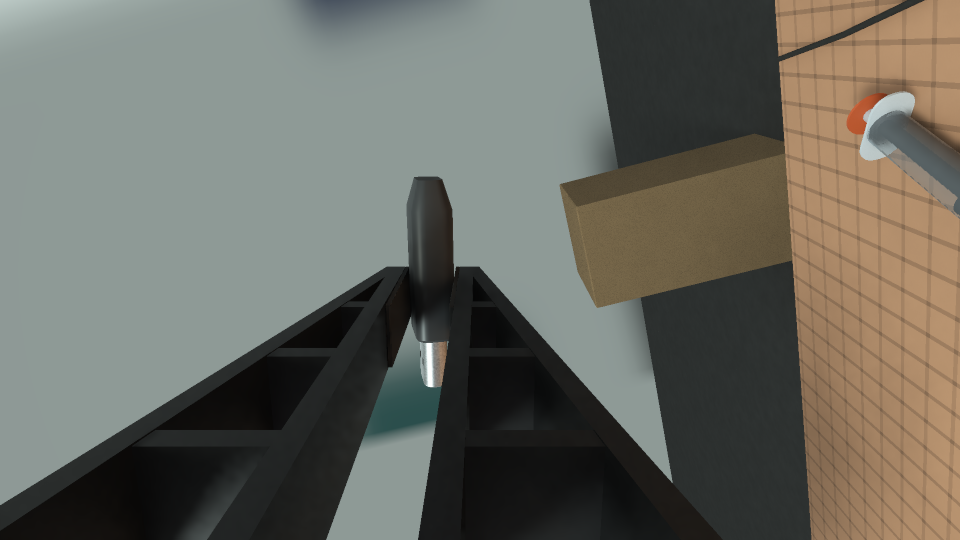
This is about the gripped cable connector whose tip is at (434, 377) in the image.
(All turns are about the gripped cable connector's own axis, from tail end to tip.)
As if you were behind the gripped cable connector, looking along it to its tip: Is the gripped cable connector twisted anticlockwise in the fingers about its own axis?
Yes

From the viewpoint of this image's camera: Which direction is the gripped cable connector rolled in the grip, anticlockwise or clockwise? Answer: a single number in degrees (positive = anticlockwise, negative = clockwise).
12.6

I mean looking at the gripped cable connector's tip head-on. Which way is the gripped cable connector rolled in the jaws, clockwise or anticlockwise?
Clockwise
